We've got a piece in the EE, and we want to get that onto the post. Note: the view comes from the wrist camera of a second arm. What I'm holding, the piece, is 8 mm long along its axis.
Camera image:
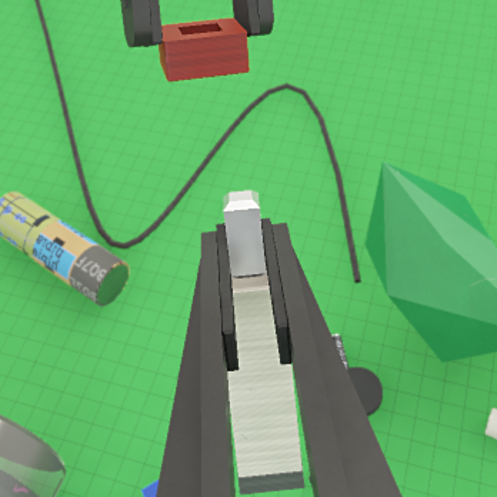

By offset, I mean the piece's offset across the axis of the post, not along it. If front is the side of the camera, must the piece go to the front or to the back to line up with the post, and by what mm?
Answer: To the front, 3 mm.

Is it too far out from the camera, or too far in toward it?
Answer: Too far out from the camera, 3 mm.

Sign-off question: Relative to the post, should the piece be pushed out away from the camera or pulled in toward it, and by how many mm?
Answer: In toward the camera, 3 mm

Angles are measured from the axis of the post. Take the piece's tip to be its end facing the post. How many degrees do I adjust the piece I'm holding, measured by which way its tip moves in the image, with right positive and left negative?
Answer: 2°

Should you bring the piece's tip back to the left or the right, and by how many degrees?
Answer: The right, 2°

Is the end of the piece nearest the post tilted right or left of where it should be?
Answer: left

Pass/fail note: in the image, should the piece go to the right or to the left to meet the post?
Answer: To the right

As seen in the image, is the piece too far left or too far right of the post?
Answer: Too far left

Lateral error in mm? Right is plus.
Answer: -5 mm
